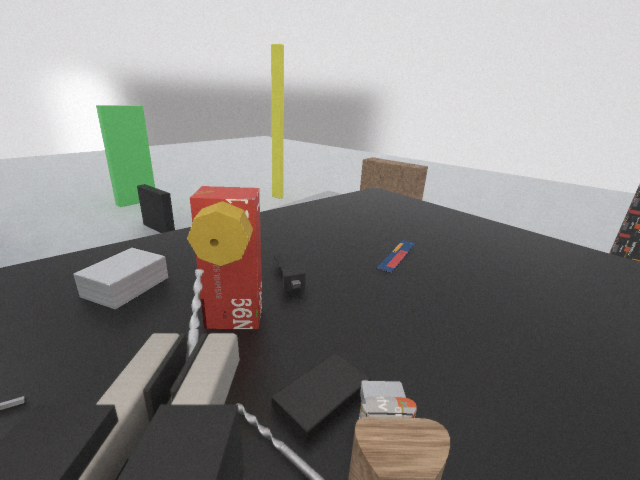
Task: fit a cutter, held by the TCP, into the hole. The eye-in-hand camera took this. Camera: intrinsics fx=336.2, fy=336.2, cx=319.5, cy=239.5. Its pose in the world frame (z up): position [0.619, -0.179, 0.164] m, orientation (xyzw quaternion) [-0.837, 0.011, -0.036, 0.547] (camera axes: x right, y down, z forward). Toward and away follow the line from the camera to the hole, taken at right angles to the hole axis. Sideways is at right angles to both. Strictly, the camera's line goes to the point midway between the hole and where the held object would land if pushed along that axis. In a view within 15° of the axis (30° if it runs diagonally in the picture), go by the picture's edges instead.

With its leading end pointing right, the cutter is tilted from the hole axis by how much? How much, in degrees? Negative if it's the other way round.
-17
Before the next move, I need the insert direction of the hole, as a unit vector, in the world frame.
[0.00, 1.00, 0.00]
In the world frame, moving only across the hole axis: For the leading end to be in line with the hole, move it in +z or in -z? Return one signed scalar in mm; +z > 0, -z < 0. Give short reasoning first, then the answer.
Move right ≈ -0.5 mm, along [0.87, 0.00, -0.49]
Move away from the camera ≈ -2.7 mm, along [-0.49, 0.00, -0.87]
z: -0.5 × -0.49 + -2.7 × -0.87 = 2.6 mm
Answer: 2.6
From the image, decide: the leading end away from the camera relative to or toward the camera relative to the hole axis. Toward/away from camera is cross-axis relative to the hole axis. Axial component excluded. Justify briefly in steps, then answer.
Leading end at (199, 270), hole at (214, 242)
Gap along the axis ≈ 30.0 mm
Pushed straight in, it lands at (213, 246)
Its miss has a component of 4.1 px away from the camera
Scale that way ≈ 1.48 px/mm
Offset = 4.1 / 1.48 = 2.8 mm
Answer: Away
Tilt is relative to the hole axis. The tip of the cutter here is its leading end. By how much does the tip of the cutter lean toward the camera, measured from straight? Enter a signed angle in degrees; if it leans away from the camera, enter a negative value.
12°
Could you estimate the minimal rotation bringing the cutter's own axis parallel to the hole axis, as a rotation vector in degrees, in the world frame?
[-18, 0, -9]
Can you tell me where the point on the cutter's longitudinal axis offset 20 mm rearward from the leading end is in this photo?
(196, 301)
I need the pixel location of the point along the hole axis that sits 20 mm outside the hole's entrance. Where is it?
(205, 257)
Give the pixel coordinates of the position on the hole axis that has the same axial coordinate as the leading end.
(201, 266)
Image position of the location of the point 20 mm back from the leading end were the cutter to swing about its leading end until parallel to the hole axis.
(188, 291)
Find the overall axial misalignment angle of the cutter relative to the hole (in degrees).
20
